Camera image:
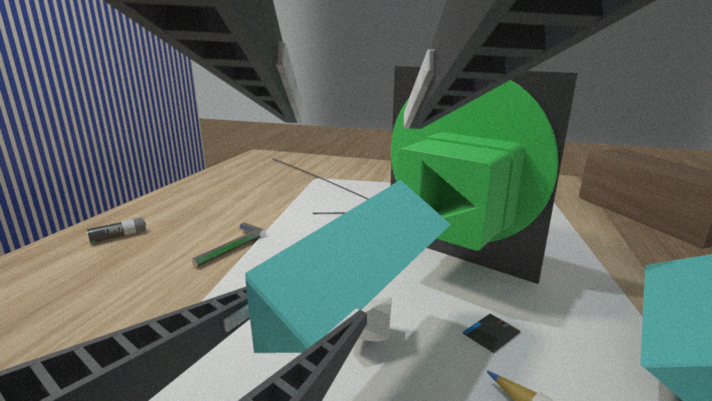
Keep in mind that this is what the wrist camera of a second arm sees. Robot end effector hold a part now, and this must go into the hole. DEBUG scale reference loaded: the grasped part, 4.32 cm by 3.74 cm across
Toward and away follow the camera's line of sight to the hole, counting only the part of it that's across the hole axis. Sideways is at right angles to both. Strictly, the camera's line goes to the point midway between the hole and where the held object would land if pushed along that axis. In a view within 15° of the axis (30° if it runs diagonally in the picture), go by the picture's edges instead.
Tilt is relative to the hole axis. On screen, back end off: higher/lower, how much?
Lower, 3.8°

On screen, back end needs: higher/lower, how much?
Higher, 3.8°

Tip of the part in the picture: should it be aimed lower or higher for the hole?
lower

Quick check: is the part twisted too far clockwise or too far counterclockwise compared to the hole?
clockwise

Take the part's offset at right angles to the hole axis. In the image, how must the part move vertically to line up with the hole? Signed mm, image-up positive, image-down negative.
+1.4 mm

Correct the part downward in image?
No
